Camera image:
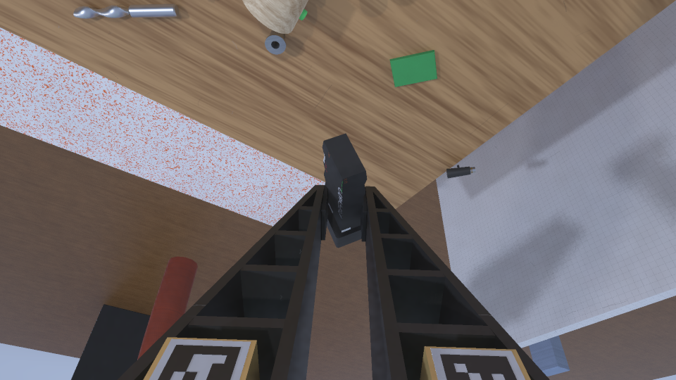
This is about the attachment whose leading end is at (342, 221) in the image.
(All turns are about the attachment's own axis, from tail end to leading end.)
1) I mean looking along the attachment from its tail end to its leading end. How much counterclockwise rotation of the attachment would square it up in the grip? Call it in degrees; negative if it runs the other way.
-25
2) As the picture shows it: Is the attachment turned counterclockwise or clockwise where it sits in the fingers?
Counterclockwise
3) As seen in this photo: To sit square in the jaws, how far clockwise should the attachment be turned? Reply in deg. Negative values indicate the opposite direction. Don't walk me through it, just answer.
25
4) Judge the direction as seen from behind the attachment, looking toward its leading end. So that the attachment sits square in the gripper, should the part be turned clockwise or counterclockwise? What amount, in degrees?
25° clockwise
